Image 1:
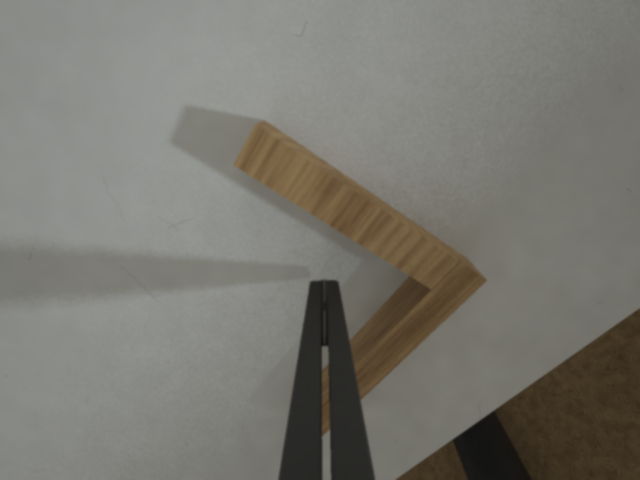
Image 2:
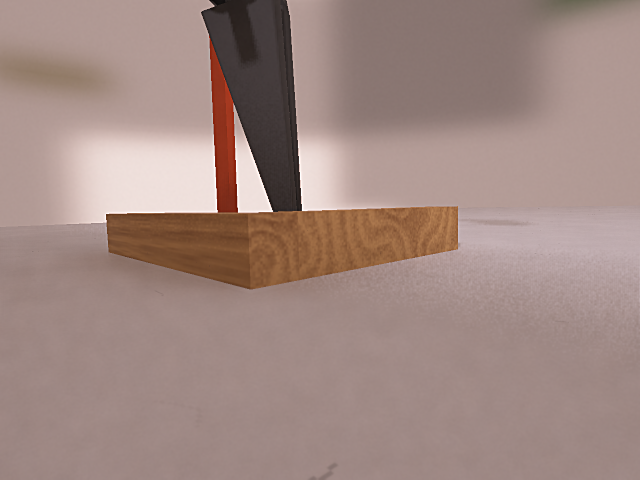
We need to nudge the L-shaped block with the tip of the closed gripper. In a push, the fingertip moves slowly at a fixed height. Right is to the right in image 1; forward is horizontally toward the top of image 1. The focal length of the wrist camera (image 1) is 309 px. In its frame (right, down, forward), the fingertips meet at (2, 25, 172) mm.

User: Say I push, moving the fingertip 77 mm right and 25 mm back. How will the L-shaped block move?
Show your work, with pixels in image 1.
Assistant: The push goes from (324, 284) to (454, 321).
In image 1, it goes mostly right.
The center of mass is at (364, 300).
The push's line passes through the center of mass.
Pushing right, through the center of mass, slides it with almost no turn.
Answer: It slides along with almost no turn.
